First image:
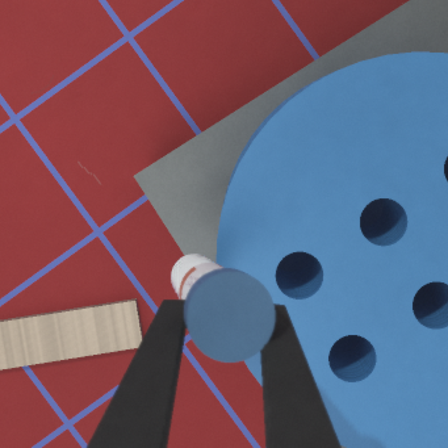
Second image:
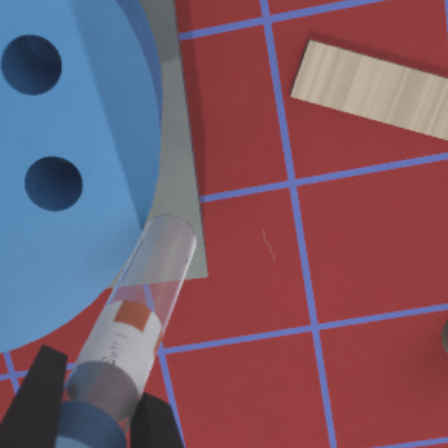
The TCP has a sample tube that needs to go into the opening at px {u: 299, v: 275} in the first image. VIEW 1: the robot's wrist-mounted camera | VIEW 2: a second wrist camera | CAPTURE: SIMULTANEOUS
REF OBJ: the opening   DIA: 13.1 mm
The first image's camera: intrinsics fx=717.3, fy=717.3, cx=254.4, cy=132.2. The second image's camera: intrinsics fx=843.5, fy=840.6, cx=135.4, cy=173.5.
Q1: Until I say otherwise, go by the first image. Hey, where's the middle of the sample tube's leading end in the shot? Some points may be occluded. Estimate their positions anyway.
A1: (193, 276)
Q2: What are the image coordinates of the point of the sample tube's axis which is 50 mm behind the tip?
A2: (213, 297)
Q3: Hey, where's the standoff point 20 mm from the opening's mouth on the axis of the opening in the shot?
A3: (305, 294)
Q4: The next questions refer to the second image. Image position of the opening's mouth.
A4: (53, 184)
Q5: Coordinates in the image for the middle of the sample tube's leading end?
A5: (170, 237)
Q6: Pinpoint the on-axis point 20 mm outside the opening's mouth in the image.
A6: (40, 218)
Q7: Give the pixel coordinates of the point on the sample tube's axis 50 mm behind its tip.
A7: (113, 367)
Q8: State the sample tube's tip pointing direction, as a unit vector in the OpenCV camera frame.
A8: [0.23, -0.38, 0.89]
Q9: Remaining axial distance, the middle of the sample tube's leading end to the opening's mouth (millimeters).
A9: 1.3 mm
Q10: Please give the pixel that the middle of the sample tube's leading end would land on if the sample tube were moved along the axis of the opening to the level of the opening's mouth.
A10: (170, 235)
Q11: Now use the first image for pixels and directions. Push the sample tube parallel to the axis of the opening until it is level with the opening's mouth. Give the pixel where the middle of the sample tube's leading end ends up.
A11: (193, 275)
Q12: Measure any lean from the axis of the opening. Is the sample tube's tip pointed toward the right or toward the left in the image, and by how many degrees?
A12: Toward the left, 8.7°
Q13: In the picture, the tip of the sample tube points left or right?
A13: left
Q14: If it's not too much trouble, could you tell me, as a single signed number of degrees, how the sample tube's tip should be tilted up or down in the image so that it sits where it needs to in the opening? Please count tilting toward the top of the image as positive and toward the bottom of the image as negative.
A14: +7.9°
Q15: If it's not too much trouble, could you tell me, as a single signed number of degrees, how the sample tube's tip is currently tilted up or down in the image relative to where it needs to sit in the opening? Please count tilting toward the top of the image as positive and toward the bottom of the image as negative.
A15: -7.9°
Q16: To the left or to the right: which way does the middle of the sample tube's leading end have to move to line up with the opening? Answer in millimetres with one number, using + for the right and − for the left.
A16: 28.7
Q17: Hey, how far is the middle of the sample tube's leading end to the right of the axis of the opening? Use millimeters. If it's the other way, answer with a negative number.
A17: -28.7
